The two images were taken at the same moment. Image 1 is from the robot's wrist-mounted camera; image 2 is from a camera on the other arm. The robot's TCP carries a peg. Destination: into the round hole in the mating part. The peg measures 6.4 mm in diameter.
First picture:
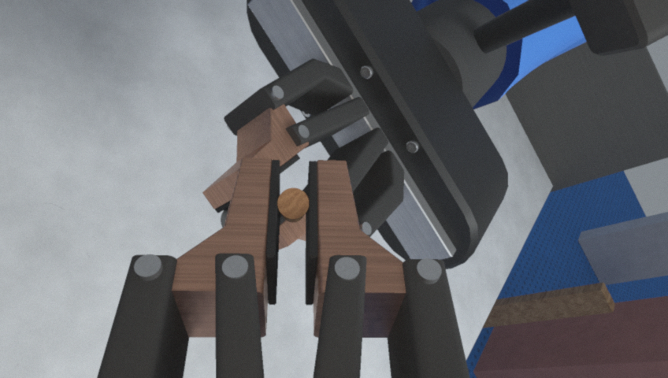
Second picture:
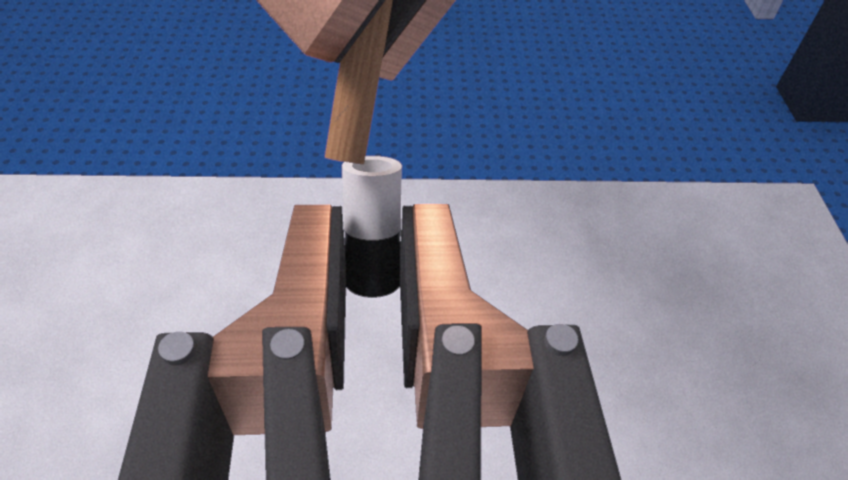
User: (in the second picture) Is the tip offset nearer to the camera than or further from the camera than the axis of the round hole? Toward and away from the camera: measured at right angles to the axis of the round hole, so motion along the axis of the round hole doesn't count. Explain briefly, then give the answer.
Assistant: The second picture: tip at (344, 160), round hole at (372, 165)
The first picture: tip at (293, 211), round hole at (255, 217)
Let g be the gap along the axis, d the offset away from the second picture's camera, and s the offset to the right in the second picture
s ≈ -4.5 mm
In the second picture it looks 0.8 mm out along the axis: 0.94 g + 0.33 d + 0.01 s = 0.8
In the first picture it looks 10.7 mm out along the axis: 0.25 g - 0.85 d - 0.47 s = 10.7
Solving: g = 4.0 mm, d = -8.9 mm
So: nearer
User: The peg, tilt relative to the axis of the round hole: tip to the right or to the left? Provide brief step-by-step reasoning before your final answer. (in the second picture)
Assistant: Tip at (344, 160)
20 mm back along its center line: (365, 32)
If it were straight, that would be at (340, 30)
The difference has a component of 24.8 px to the right
At about 6.68 px/mm, that's 24.8 / 6.68 = 3.7 mm
Its tail end leans asin(3.7 / 20) = 11° that way, so its tip points to the left
So: left
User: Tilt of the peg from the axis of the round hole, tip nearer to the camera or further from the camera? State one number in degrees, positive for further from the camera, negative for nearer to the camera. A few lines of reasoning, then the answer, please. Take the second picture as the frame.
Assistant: If it were straight, the peg would be seen about 71° from end-on
It's seen about 86° from end-on
Its tail end leans 86 - 71 = 15° further from the camera, so its tip points nearer to the camera
So: -15
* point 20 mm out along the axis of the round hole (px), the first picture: (275, 214)
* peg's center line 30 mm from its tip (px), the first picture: (293, 205)
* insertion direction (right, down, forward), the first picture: [-0.39, 0.08, 0.92]
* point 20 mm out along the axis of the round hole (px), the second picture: (370, 48)
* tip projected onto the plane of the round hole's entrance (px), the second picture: (345, 183)
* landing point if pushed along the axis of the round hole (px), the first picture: (288, 211)
